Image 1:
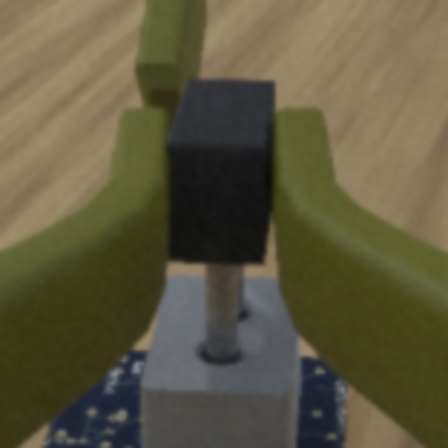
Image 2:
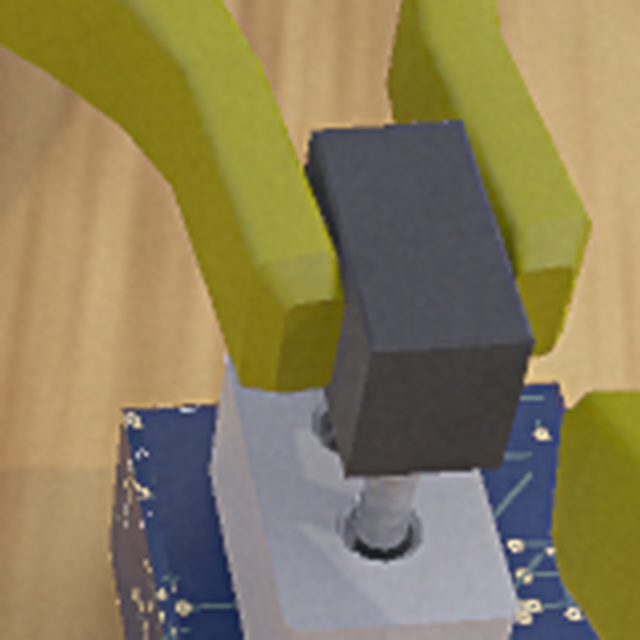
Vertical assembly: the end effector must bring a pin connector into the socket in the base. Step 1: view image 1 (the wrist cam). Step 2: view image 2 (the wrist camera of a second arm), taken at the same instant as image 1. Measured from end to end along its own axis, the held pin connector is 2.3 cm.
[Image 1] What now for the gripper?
It's lined up and straight, so push it straight in.
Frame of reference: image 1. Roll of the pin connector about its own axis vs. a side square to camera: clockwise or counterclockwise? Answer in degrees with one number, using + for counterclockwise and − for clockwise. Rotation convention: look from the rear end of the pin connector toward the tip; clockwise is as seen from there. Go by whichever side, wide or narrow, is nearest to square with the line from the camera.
-5
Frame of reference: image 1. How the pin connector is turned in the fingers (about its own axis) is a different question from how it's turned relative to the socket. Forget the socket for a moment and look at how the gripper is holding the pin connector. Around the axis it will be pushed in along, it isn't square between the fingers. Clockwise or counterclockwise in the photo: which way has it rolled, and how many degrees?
clockwise, 5 degrees
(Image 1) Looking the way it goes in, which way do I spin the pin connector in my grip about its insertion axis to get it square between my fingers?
Counterclockwise
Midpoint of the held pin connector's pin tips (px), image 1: (225, 327)
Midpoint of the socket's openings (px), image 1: (225, 330)
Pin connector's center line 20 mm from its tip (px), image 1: (224, 143)
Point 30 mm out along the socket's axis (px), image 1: (222, 47)
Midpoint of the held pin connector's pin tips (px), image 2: (366, 476)
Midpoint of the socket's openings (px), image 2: (366, 476)
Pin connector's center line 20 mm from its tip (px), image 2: (410, 268)
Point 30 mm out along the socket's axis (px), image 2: (436, 148)
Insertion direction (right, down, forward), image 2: [0.04, 0.68, 0.73]
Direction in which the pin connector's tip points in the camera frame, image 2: [0.05, 0.68, 0.73]
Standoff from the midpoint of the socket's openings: 0.2 mm
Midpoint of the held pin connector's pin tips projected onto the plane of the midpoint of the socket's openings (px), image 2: (366, 478)
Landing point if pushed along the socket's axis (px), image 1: (225, 329)
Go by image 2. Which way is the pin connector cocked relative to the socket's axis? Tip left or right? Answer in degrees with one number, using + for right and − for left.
0
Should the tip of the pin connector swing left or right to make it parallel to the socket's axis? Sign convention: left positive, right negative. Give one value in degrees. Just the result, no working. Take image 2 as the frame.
0
